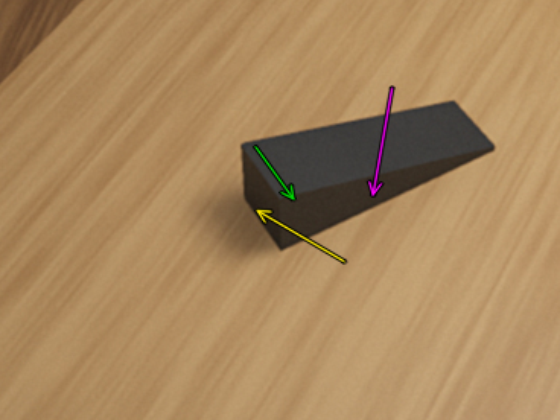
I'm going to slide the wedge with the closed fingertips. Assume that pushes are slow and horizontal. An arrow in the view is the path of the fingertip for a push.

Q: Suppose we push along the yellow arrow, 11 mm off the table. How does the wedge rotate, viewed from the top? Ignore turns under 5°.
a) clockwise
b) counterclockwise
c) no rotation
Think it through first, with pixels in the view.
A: The push goes from (344, 261) to (257, 210).
In the view, it goes mostly left.
The center of mass is at (343, 170).
The push's line passes below the center of mass.
Pushing left, below the center of mass, turns it clockwise.
Answer: a
